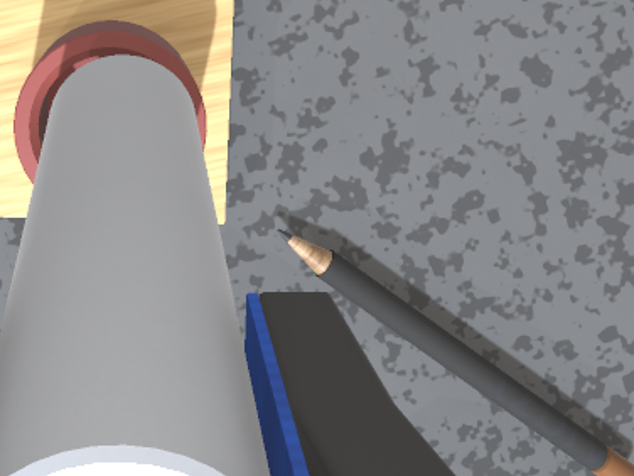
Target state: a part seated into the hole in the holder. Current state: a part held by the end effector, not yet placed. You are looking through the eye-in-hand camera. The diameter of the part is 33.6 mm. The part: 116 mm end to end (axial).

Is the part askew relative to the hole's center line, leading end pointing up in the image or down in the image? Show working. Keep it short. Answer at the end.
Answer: Leading end at (122, 124)
50 mm back along its center line: (121, 239)
If it were straight, that would be at (123, 186)
The difference has a component of 54.8 px down in the image
At about 5.76 px/mm, that's 54.8 / 5.76 = 9.5 mm
Its back end leans asin(9.5 / 50) = 11° that way, so its leading end points up in the image
Answer: Up
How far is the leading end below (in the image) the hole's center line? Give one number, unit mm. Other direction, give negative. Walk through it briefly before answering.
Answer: Leading end at (122, 124), hole at (110, 128)
Gap along the axis ≈ 4.3 mm
Pushed straight in, it lands at (122, 121)
Its miss has a component of 7.0 px up in the image
Scale that way ≈ 4.24 px/mm
Offset = 7.0 / 4.24 = 1.7 mm
Answer: -1.7
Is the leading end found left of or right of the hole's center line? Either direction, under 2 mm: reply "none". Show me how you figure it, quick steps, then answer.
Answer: Leading end at (122, 124), hole at (110, 128)
Gap along the axis ≈ 4.3 mm
Pushed straight in, it lands at (122, 121)
Its miss has a component of 12.4 px right
Scale that way ≈ 4.29 px/mm
Offset = 12.4 / 4.29 = 2.9 mm
Answer: Right
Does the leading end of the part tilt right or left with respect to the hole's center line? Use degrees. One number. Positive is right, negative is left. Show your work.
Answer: Leading end at (122, 124)
50 mm back along its center line: (121, 239)
If it were straight, that would be at (123, 186)
The difference has a component of 2.0 px left
At about 5.85 px/mm, that's 2.0 / 5.85 = 0.3 mm
Its back end leans asin(0.3 / 50) = 0° that way
Answer: 0
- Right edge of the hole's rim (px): (182, 128)
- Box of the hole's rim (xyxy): [38, 56, 182, 199]
